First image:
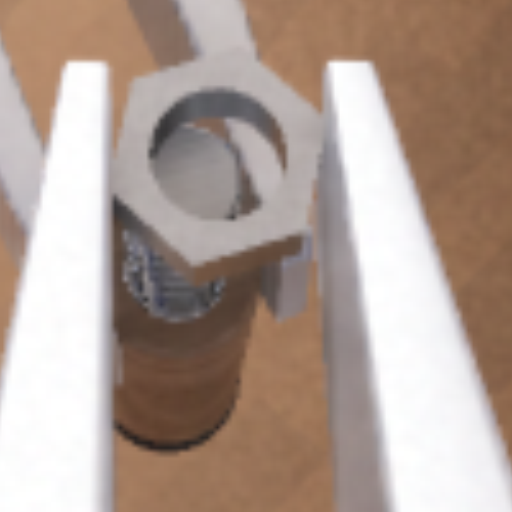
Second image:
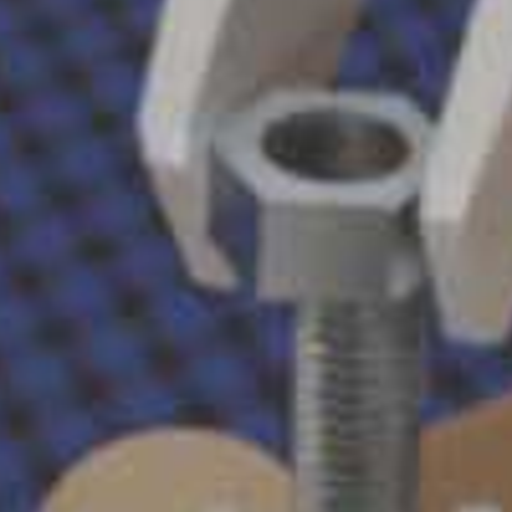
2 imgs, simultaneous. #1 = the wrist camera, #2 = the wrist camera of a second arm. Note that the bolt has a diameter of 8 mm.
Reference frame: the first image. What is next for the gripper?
Move the held hex nut 0.22 cm left. Then slide it straight on.

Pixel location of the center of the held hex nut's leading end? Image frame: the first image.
(217, 180)

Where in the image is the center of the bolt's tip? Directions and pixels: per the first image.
(184, 180)

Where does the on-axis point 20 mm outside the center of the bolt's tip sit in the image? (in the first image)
(191, 97)

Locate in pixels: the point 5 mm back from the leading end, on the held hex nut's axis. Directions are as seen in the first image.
(217, 161)

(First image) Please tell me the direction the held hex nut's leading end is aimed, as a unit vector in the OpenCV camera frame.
[0.03, 0.33, 0.94]

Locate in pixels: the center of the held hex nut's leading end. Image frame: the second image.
(329, 246)

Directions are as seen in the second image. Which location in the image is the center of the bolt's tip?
(363, 259)

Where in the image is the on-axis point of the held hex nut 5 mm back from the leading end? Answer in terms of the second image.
(333, 172)

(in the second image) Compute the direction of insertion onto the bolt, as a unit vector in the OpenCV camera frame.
[-0.01, 0.83, 0.56]

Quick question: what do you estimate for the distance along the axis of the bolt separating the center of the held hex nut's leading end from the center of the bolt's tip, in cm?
0.03 cm

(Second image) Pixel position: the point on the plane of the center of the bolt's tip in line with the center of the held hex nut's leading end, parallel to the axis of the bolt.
(329, 251)

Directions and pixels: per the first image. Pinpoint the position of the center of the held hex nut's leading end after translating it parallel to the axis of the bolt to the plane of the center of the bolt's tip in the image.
(216, 181)

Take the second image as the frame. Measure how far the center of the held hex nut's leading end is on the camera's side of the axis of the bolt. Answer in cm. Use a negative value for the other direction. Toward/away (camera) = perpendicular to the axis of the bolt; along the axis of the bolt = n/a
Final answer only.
-0.08

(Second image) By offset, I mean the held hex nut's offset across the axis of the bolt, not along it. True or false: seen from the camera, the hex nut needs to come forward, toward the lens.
True
